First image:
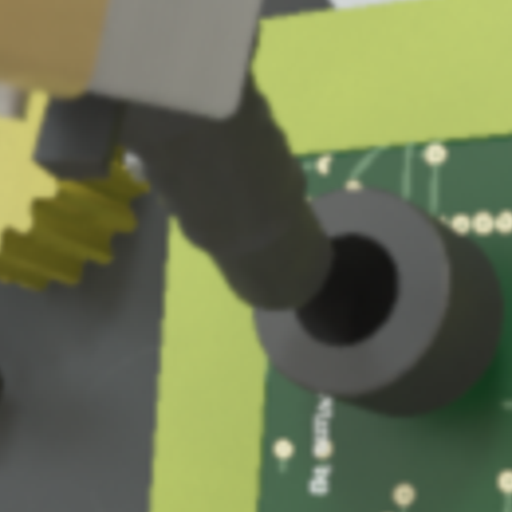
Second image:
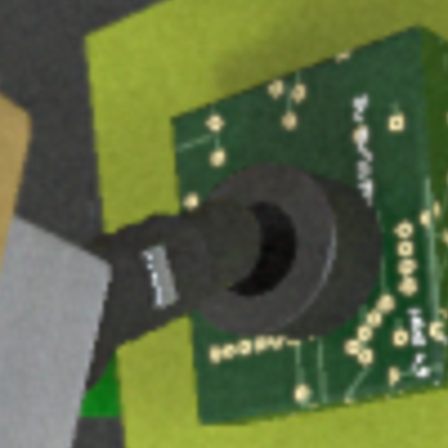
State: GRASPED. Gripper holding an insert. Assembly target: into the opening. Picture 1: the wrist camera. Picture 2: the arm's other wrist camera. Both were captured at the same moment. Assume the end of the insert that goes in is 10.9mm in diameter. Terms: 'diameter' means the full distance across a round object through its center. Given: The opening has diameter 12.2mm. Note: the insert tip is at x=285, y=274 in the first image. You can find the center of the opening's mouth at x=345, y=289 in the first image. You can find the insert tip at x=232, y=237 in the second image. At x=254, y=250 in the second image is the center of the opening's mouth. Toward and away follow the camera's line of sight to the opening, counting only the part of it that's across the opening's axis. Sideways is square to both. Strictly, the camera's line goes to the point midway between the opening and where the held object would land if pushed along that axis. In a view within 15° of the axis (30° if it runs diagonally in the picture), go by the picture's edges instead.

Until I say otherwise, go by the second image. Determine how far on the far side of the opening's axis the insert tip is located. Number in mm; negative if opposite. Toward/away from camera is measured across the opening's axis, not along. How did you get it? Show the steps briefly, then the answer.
The second image: leading end at x=232, y=237, opening at x=254, y=250
The first image: leading end at x=285, y=274, opening at x=345, y=289
Let g be the gap along the axis, d the offset away from the second image's camera, and s the offset downward in the second image
s ≈ -1.1 mm
In the second image it looks 3.1 mm out along the axis: 0.48 g + 0.88 d + 0.01 s = 3.1
In the first image it looks 5.9 mm out along the axis: 0.47 g - 0.88 d + 0.02 s = 5.9
Solving: g = 9.5 mm, d = -1.7 mm
Answer: -1.7
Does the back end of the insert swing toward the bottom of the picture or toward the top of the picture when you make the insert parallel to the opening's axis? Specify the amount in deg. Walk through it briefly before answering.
Leading end at x=232, y=237
20 mm back along its center line: x=140, y=278
If it were straight, that would be at x=149, y=220
The difference has a component of 59.2 px toward the bottom of the picture
At about 9.0 px/mm, that's 59.2 / 9.0 = 6.6 mm
Its back end leans asin(6.6 / 20) = 19° that way, so its leading end points toward the top of the picture
Answer: 19° up
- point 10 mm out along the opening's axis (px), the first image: x=301, y=269
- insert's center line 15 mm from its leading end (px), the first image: x=238, y=195
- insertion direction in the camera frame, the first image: [0.58, 0.15, 0.80]
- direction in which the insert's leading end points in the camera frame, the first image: [0.42, 0.44, 0.79]
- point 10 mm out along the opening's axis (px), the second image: x=218, y=243
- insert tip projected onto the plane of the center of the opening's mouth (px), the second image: x=268, y=244
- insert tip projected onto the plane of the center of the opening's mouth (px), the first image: x=327, y=293
